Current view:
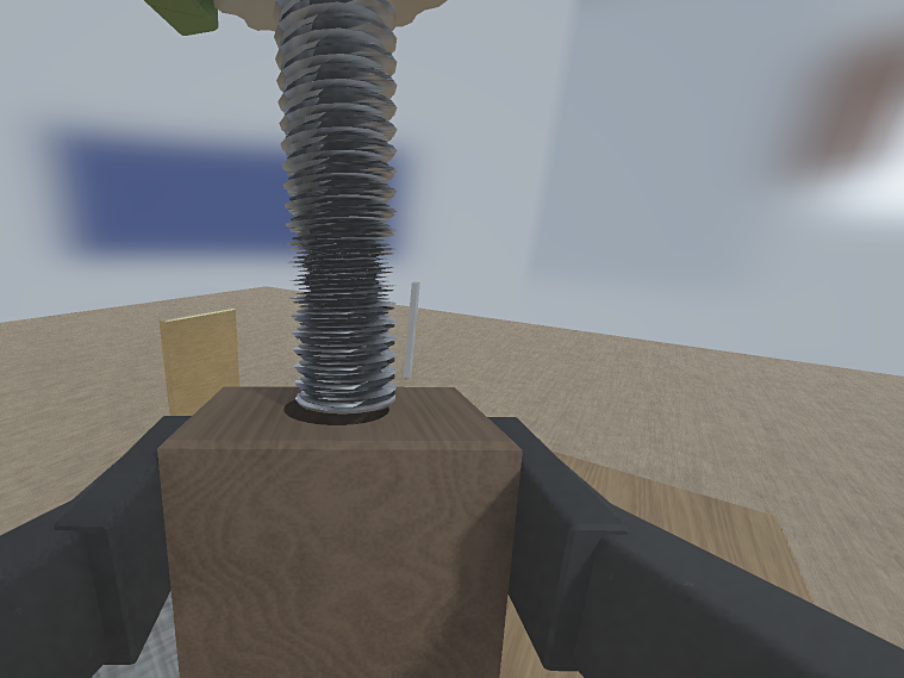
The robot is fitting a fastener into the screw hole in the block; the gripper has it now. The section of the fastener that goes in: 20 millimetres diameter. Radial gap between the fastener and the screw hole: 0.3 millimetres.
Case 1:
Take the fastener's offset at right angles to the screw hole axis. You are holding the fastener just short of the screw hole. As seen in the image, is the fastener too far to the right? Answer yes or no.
Yes

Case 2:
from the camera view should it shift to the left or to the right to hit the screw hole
to the left

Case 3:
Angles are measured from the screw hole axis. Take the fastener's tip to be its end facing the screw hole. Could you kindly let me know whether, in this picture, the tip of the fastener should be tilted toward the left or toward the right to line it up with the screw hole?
The tip should be tilted toward the left.

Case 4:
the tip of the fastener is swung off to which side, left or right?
right

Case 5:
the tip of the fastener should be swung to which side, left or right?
left
